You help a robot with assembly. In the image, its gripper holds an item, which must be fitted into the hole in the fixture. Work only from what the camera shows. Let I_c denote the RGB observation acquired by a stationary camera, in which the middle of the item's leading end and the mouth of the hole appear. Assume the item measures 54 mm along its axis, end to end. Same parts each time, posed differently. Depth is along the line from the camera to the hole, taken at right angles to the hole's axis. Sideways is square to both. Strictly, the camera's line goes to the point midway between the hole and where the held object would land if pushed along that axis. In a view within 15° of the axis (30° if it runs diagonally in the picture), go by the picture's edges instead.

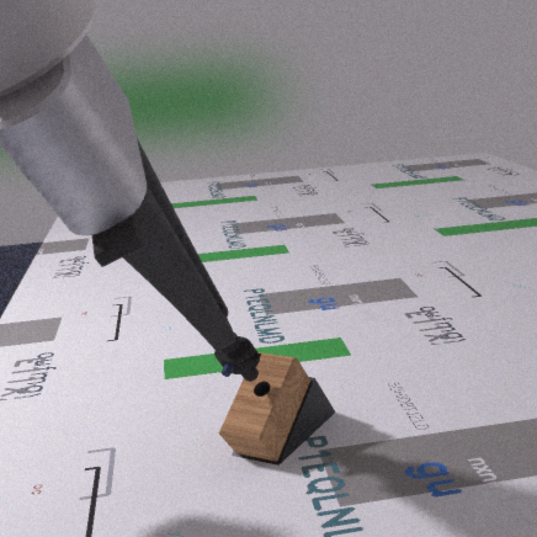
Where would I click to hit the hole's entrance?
(262, 388)
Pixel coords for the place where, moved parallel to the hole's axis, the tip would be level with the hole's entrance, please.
(259, 386)
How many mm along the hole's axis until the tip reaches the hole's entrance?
11.1 mm

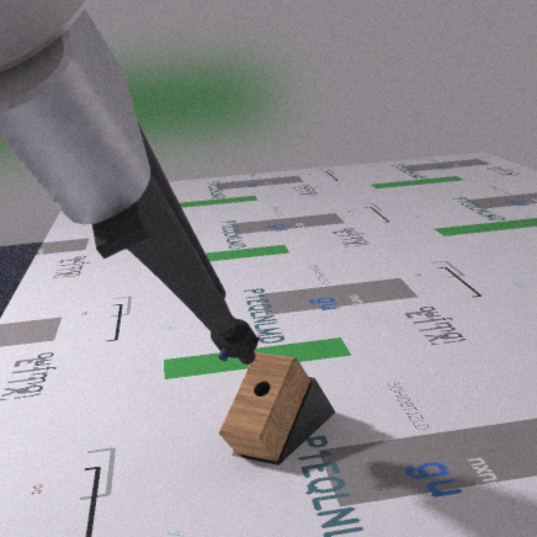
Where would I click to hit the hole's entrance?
(262, 388)
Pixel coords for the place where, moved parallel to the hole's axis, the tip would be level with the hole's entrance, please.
(268, 386)
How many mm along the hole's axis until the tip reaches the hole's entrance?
28.3 mm

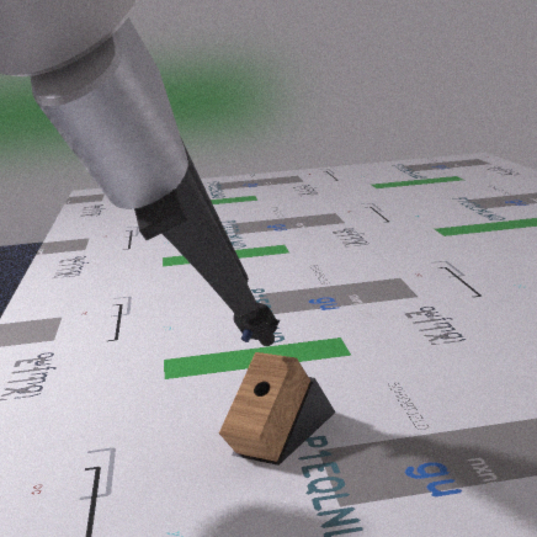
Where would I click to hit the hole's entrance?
(262, 388)
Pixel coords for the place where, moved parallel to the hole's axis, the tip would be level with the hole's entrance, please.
(275, 351)
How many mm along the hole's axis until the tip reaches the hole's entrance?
10.5 mm

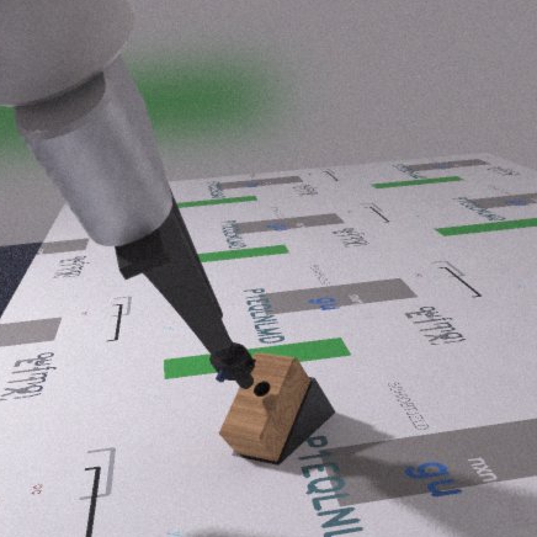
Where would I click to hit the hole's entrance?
(262, 388)
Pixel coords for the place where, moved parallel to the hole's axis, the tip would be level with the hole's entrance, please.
(255, 394)
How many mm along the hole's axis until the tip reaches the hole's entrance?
11.1 mm

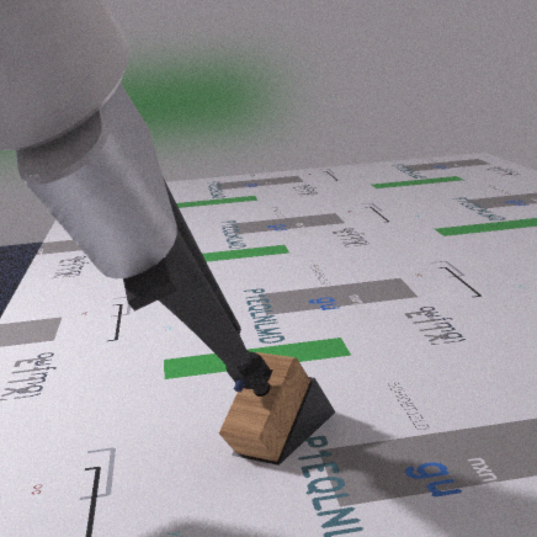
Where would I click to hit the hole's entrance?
(262, 388)
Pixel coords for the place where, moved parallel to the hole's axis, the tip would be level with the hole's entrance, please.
(262, 388)
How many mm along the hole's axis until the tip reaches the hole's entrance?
0.2 mm

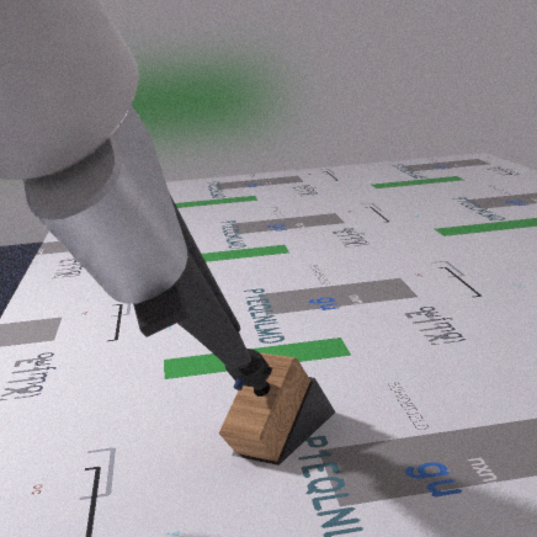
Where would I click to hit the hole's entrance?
(262, 388)
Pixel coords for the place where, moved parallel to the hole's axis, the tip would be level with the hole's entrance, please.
(262, 386)
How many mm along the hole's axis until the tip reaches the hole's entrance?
3.2 mm

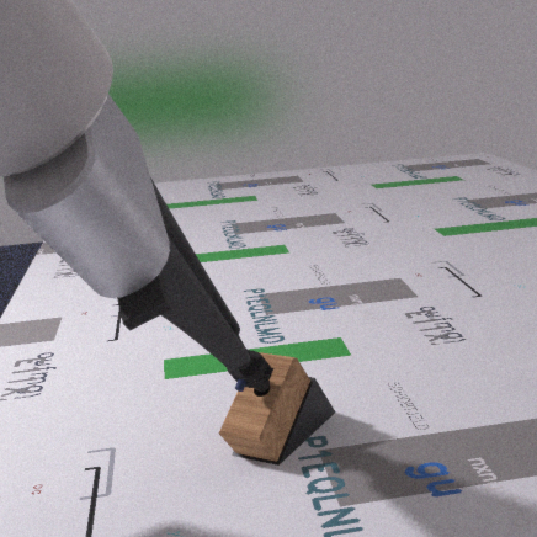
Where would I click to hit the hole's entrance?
(262, 388)
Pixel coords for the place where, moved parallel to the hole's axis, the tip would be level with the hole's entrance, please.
(264, 386)
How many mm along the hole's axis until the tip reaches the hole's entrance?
0.9 mm

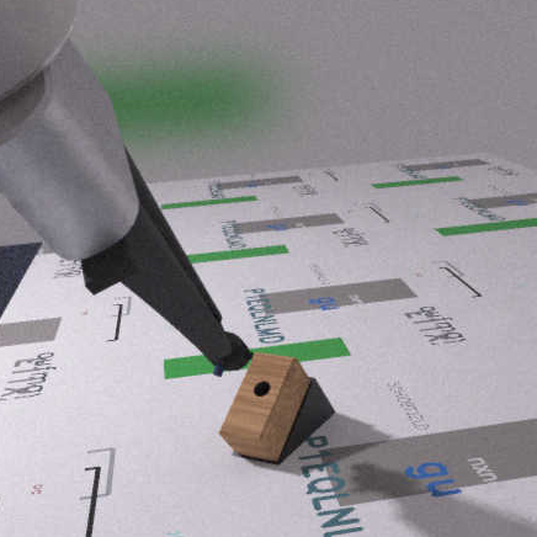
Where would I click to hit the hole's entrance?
(262, 388)
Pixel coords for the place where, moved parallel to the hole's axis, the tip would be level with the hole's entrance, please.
(257, 390)
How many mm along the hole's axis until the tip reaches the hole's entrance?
28.3 mm
